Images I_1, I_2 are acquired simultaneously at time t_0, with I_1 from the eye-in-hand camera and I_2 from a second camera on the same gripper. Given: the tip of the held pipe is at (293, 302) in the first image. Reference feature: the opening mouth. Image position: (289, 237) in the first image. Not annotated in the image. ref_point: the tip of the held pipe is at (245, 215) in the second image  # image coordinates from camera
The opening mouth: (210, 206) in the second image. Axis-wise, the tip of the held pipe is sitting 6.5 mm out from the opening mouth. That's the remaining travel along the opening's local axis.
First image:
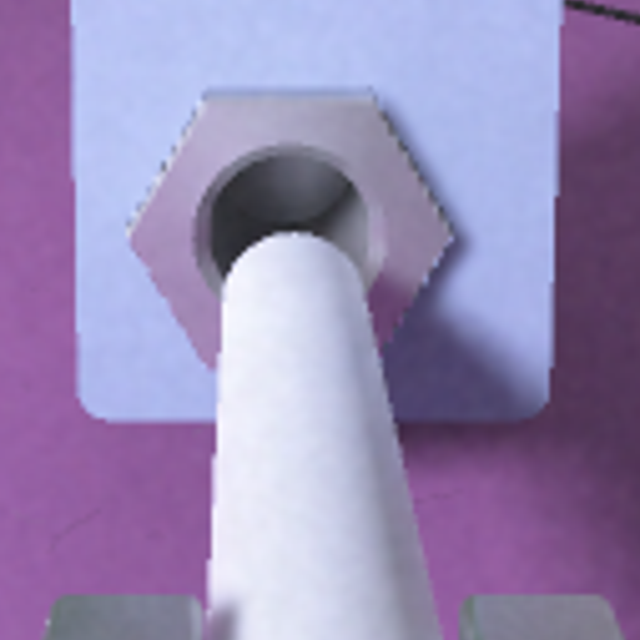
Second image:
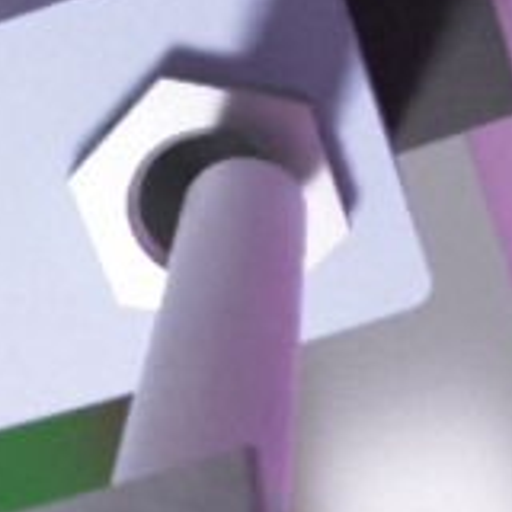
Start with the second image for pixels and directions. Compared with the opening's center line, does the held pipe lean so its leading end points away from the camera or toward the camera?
Toward
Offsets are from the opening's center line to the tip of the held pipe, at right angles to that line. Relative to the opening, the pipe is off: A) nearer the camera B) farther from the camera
A
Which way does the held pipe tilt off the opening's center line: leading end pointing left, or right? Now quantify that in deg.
Right, 4°
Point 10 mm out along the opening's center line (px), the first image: (292, 273)
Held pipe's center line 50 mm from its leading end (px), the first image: (313, 526)
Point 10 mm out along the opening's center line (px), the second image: (208, 242)
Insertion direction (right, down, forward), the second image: [0.06, -0.24, 0.97]
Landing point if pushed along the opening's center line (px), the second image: (245, 193)
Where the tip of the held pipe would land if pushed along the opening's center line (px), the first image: (292, 278)
